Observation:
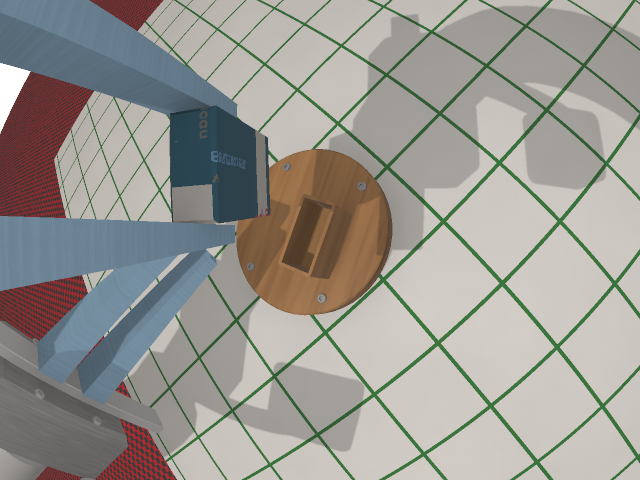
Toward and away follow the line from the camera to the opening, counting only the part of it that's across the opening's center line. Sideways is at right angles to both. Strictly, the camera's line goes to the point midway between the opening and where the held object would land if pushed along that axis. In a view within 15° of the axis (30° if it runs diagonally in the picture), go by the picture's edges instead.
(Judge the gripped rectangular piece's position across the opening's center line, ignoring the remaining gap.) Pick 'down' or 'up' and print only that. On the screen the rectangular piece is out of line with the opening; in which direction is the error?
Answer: up
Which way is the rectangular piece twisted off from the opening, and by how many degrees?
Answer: Counterclockwise, 19.3°
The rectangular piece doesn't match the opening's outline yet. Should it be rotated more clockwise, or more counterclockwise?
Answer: It should be rotated more clockwise.
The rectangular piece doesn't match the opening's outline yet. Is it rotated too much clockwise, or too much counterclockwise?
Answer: It's rotated too much counterclockwise.
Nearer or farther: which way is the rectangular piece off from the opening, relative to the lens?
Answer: Farther
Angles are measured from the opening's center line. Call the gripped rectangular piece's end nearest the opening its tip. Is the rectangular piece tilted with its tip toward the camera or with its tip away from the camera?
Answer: It's tilted 21.7° with its tip away from the camera.
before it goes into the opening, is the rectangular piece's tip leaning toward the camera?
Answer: no
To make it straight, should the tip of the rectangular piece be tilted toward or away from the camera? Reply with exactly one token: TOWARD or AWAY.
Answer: TOWARD
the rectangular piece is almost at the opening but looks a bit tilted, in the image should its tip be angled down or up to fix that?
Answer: its tip should be angled down.
